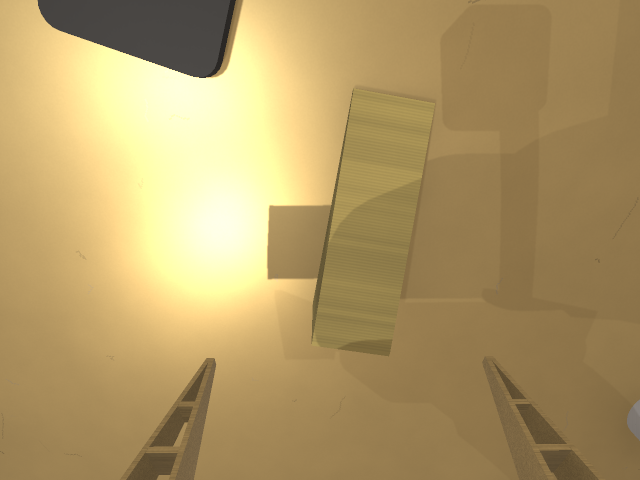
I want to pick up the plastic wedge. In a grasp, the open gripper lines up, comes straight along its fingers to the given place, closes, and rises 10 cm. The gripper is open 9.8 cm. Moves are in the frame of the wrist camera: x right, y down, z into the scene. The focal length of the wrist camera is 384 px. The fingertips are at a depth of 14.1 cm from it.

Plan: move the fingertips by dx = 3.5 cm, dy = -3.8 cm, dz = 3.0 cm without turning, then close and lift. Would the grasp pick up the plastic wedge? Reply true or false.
true

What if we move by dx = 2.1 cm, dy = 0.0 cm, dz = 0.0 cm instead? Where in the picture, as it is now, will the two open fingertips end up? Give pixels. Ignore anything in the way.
(272, 361) and (541, 359)

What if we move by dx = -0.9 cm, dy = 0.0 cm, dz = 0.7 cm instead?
(196, 355) and (451, 353)

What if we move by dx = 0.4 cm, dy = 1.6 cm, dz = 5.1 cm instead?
(250, 361) and (447, 359)
